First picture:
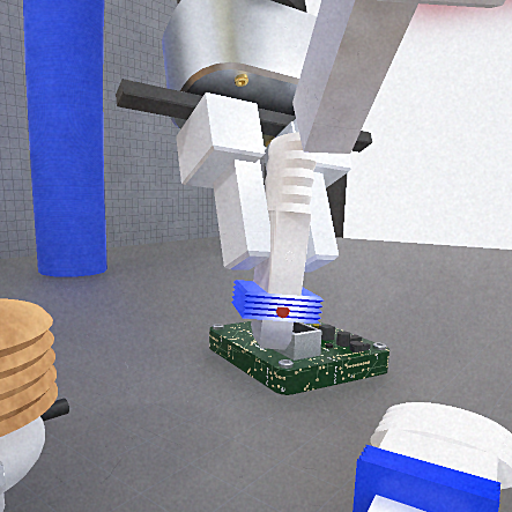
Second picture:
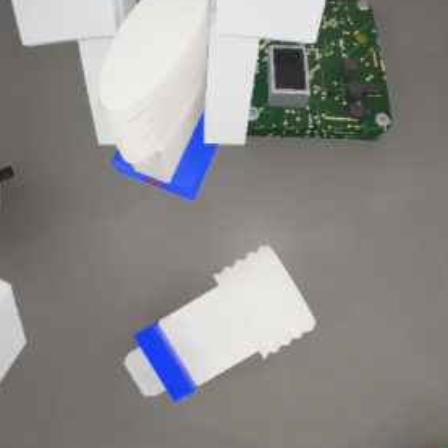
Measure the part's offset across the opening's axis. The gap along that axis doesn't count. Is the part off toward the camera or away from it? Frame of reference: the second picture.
toward
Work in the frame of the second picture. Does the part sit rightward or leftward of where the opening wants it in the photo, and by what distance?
Leftward, 44.7 mm
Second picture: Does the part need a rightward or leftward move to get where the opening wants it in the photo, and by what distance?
Rightward, 44.7 mm
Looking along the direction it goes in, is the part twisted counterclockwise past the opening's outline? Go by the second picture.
No.
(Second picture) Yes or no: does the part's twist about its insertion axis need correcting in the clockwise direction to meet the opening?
No
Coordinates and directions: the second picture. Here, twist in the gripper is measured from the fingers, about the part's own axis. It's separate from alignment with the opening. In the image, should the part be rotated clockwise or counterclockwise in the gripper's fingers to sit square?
counterclockwise
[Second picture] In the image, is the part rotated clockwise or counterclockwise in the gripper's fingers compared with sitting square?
clockwise
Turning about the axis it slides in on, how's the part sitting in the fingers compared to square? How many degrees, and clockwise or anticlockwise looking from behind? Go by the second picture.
22 degrees clockwise
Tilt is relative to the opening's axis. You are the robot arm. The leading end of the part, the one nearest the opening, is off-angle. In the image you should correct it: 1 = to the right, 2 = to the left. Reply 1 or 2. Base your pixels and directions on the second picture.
1
